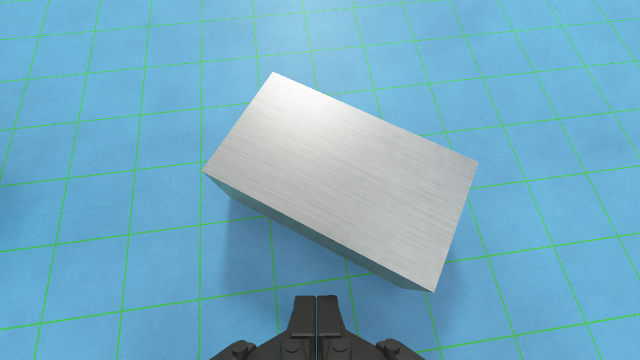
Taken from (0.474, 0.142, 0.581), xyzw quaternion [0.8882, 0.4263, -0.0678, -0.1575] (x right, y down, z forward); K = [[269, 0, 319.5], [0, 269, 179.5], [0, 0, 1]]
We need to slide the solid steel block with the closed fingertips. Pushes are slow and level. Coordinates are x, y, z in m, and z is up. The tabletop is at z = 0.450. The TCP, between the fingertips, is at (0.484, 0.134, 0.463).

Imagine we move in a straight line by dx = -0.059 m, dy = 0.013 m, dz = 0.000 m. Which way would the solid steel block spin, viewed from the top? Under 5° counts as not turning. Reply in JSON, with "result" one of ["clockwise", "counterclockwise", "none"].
{"result": "clockwise"}
